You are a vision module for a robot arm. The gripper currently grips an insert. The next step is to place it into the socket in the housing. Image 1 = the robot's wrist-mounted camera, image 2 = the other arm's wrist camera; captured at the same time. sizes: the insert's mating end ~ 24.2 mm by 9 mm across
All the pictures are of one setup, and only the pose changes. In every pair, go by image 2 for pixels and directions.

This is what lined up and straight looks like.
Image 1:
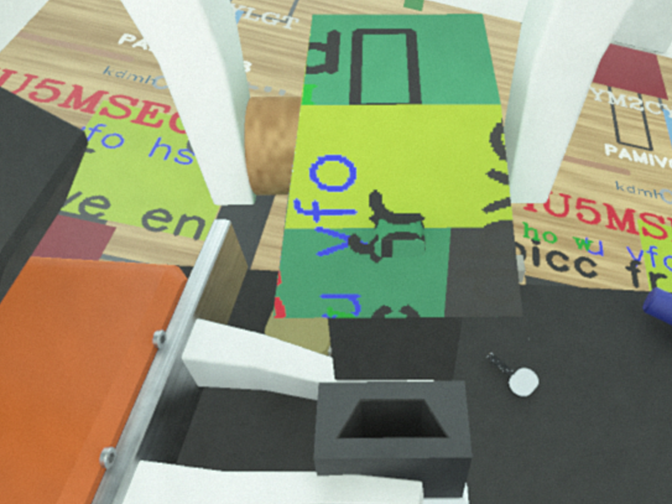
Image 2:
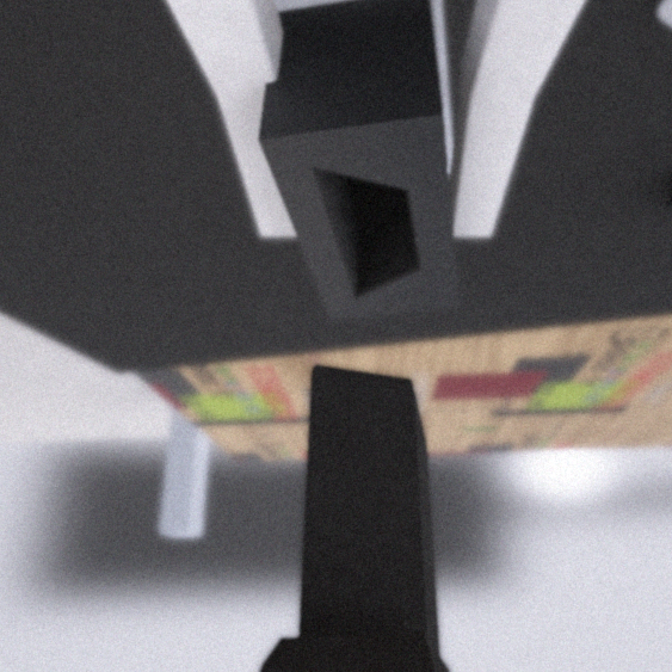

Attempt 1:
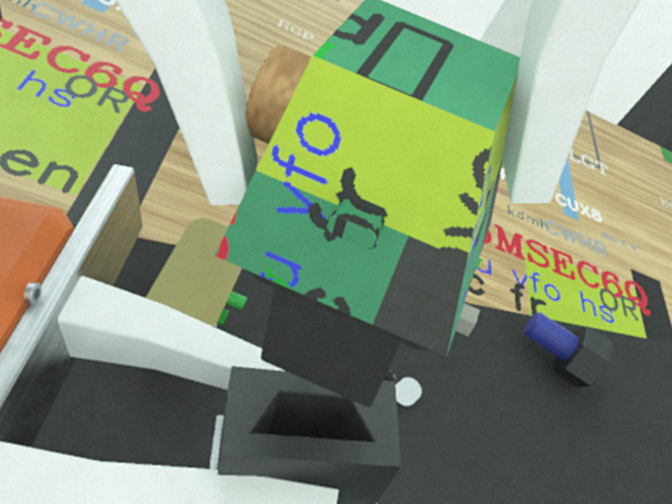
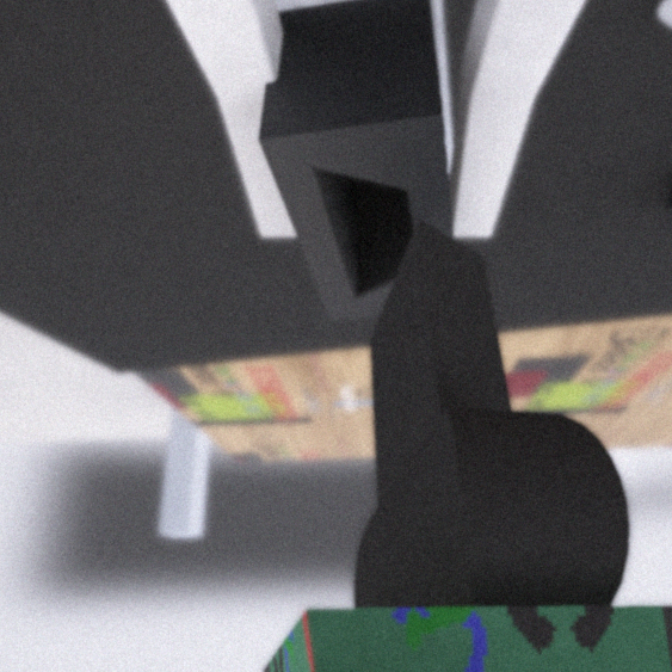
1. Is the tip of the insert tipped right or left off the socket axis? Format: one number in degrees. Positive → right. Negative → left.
-1.8
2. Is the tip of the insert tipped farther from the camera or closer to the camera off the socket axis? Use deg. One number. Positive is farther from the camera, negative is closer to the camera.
0.4
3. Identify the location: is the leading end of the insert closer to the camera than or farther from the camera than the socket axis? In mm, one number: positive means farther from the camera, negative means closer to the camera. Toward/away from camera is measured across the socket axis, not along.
-0.6

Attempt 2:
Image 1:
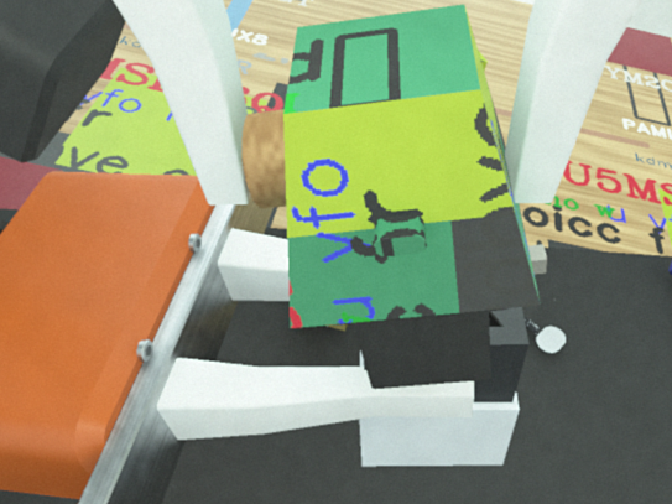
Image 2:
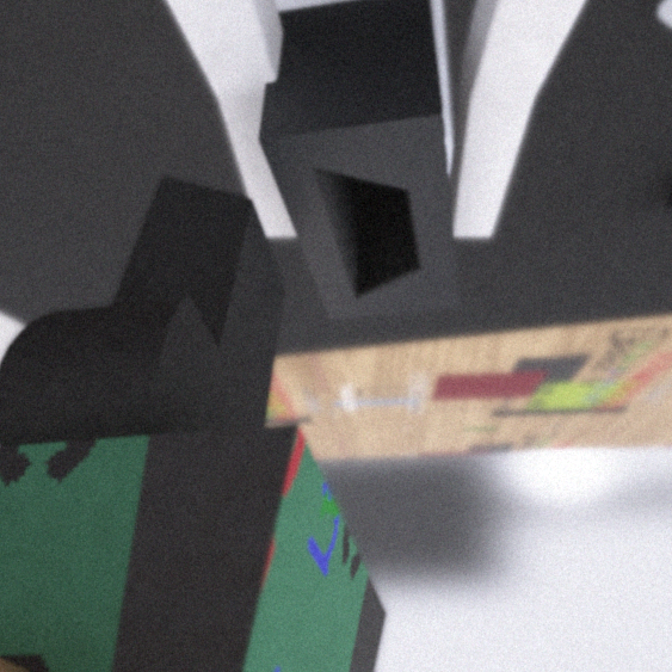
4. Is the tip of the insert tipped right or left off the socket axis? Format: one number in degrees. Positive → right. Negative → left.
2.4
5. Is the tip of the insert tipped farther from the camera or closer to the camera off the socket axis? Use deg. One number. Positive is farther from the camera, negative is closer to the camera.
7.6

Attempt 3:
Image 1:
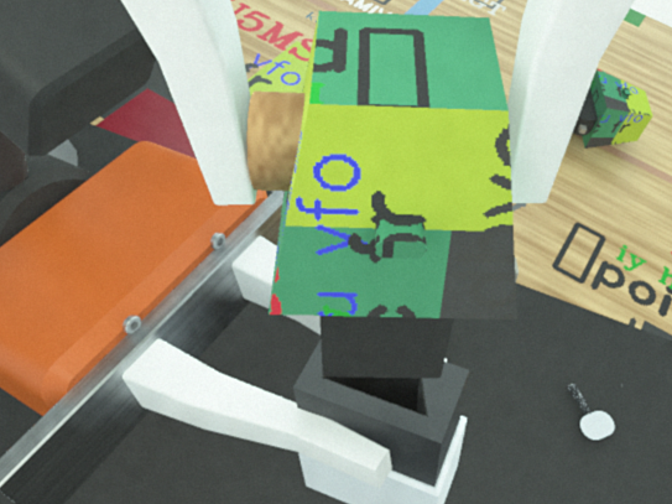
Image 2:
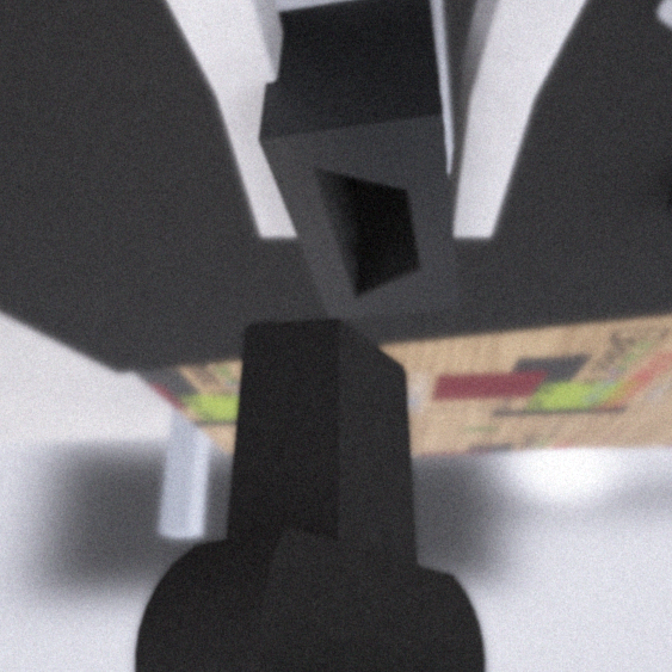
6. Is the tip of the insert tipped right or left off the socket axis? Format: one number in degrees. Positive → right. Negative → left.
-0.8
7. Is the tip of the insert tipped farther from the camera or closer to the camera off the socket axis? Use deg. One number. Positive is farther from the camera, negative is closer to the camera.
-2.7
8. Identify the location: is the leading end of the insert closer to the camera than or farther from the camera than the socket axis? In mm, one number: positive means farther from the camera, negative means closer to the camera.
2.6
